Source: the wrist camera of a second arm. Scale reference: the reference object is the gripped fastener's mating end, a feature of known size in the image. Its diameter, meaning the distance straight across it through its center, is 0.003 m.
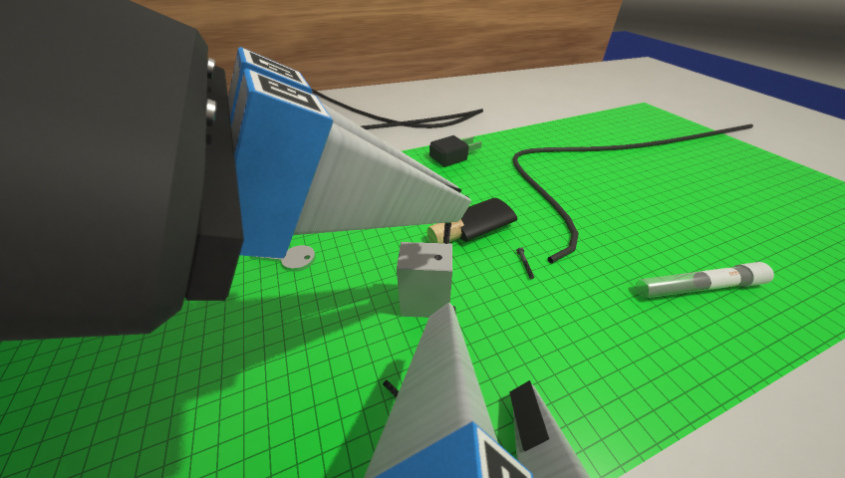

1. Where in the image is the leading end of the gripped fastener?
(446, 241)
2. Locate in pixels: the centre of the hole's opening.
(438, 257)
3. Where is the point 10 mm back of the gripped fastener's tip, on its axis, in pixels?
(447, 226)
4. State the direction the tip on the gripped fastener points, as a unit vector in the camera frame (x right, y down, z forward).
[-0.01, 0.67, 0.74]
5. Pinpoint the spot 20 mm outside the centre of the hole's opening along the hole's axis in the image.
(439, 226)
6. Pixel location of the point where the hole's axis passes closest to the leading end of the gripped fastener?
(438, 241)
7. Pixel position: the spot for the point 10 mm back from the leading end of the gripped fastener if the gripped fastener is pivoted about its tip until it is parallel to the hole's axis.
(447, 225)
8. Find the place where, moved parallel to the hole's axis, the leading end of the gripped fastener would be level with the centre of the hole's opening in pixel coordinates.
(445, 257)
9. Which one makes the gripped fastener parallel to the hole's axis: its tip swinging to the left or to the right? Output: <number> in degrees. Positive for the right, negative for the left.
1.3
